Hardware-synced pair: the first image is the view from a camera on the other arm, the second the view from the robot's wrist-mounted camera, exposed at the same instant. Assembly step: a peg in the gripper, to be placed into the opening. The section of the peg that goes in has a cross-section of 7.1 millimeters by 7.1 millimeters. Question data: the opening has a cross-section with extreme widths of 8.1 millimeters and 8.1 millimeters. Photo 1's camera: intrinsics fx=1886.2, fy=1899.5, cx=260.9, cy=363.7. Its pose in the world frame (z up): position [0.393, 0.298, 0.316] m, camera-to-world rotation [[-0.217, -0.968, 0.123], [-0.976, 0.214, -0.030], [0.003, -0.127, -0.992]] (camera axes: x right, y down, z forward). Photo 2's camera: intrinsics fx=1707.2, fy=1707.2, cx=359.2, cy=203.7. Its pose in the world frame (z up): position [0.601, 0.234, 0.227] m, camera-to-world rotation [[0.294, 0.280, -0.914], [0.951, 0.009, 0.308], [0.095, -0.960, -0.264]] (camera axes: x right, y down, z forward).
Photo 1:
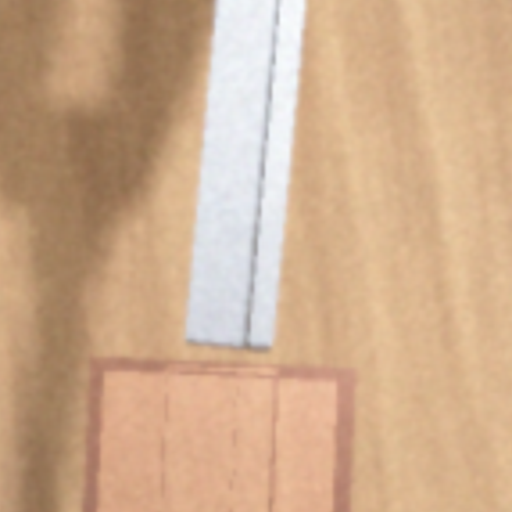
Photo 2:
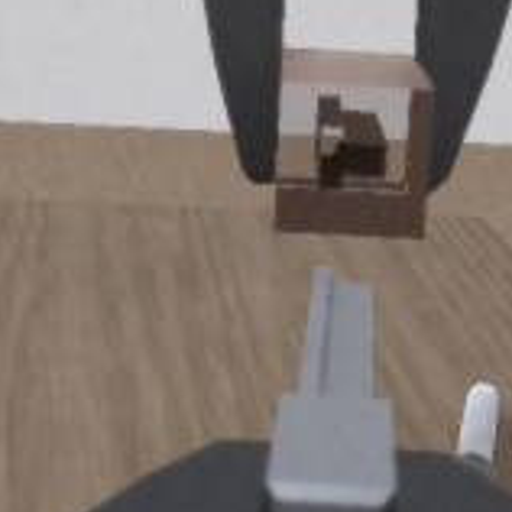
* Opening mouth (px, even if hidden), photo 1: x=222, y=369
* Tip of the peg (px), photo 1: x=227, y=347
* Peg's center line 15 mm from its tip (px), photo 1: x=244, y=166
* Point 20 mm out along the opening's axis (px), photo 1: x=234, y=100
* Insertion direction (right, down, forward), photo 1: [-0.04, 1.00, -0.06]
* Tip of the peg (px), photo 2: x=342, y=295
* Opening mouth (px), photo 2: x=353, y=161
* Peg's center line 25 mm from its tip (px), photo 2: x=338, y=354
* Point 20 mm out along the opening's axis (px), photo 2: x=361, y=194
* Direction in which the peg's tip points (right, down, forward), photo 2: [0.01, -0.20, 0.98]
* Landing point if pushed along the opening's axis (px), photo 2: x=341, y=289
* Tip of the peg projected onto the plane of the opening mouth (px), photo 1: x=226, y=380
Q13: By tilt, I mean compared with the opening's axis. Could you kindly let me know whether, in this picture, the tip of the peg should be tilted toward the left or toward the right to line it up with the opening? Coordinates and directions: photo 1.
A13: The tip should be tilted toward the right.
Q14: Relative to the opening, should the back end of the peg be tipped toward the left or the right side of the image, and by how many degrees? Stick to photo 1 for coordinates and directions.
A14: Toward the left side, 3 degrees
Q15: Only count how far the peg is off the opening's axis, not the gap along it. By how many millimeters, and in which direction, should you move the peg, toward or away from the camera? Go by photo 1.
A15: 16.0 mm toward the camera
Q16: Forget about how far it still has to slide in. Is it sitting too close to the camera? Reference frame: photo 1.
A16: No
